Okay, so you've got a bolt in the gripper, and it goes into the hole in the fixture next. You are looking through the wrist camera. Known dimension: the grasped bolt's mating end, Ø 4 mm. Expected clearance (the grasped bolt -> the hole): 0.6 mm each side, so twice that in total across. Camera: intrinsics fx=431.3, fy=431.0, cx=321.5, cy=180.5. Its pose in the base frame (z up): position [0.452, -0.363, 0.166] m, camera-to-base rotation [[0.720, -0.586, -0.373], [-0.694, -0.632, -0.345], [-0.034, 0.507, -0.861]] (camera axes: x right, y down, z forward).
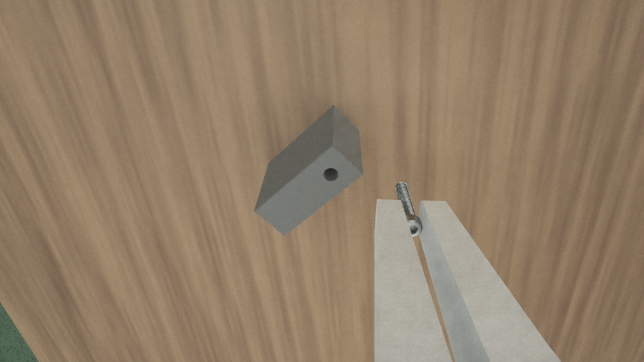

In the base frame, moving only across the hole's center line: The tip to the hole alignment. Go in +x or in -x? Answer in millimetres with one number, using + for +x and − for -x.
-16
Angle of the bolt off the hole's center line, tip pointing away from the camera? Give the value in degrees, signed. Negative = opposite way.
0
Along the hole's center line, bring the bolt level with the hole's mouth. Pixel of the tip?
(399, 178)
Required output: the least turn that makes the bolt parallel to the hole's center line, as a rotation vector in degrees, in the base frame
[0, 0, 0]
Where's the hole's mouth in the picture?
(330, 174)
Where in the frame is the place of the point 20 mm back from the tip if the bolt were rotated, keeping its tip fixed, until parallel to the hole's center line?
(410, 221)
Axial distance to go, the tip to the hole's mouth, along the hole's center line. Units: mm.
5 mm
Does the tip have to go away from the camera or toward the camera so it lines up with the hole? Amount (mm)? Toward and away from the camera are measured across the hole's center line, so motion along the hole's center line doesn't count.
toward, 4 mm
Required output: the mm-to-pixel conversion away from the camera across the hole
2.5
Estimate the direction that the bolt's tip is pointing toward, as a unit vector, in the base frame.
[0.00, 0.00, -1.00]
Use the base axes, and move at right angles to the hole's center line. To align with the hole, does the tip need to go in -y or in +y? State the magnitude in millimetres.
+y, 17 mm
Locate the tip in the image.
(401, 186)
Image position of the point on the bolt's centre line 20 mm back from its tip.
(410, 221)
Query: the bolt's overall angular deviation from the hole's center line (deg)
0°
